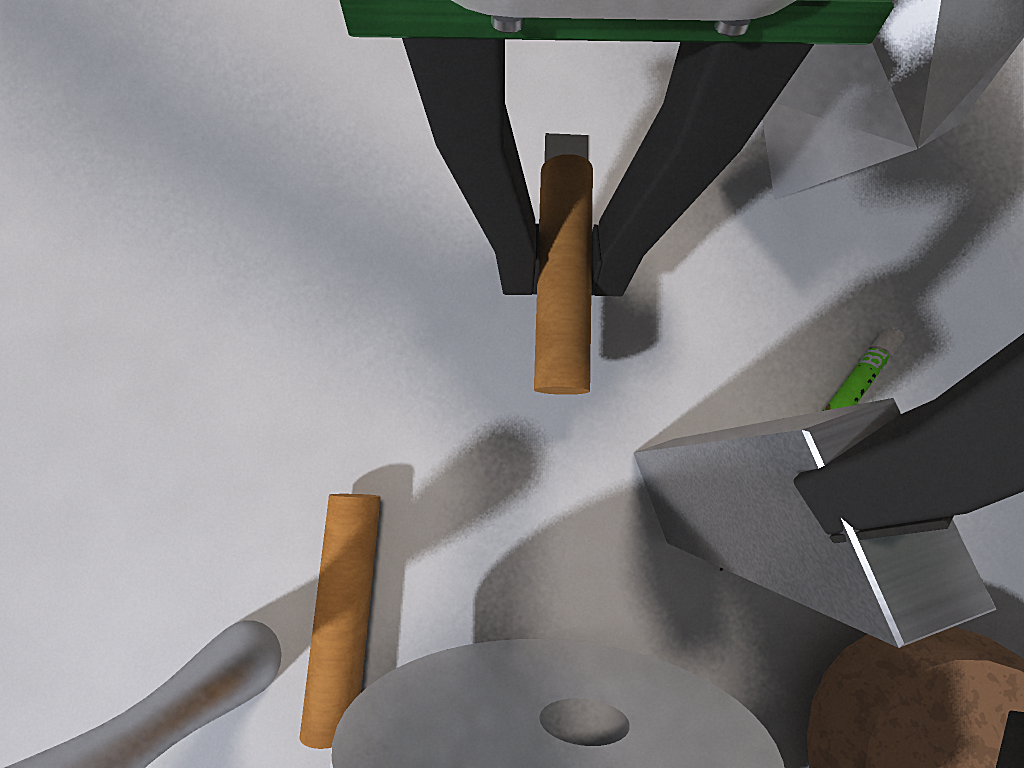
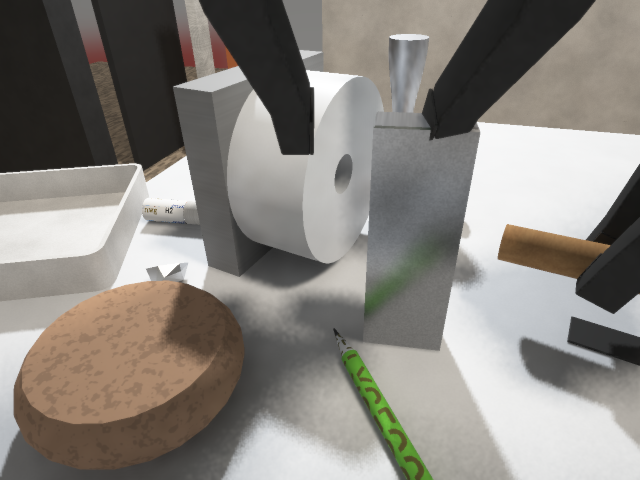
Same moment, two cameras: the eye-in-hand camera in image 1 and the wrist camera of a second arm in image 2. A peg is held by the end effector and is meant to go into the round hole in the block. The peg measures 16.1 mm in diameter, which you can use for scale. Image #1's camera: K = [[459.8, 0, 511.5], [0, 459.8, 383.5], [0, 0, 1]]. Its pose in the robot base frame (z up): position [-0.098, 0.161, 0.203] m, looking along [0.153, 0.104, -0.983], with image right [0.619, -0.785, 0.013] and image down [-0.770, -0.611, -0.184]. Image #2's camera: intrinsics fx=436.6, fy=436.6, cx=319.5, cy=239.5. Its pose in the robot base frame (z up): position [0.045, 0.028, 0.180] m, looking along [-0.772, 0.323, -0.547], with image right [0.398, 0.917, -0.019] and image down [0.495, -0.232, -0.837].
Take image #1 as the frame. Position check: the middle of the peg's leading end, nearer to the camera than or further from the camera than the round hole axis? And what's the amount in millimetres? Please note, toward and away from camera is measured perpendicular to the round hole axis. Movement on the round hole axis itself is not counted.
17 mm further
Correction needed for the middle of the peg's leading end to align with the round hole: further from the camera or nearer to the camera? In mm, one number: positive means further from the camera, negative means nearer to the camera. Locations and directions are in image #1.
-17
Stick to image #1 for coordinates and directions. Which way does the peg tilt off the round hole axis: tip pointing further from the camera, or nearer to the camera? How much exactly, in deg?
2° further
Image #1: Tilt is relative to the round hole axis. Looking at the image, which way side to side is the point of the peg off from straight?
Left
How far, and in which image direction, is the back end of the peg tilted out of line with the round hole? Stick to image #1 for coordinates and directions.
2° to the right
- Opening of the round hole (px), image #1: (583, 719)
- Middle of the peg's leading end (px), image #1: (561, 390)
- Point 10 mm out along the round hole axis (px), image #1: (583, 670)
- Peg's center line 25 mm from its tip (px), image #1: (563, 307)
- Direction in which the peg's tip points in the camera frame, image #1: [-0.04, 0.99, -0.15]
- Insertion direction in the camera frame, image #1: [-0.01, 0.98, -0.18]
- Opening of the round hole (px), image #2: (343, 174)
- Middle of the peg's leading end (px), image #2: (502, 241)
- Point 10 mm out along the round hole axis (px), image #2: (362, 178)
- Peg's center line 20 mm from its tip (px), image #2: (552, 253)
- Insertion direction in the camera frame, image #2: [-0.87, -0.25, 0.41]
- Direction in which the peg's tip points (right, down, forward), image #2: [-0.86, -0.24, 0.45]
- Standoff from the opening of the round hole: 77 mm
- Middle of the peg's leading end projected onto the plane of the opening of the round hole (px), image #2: (345, 203)
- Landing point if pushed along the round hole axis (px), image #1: (564, 683)
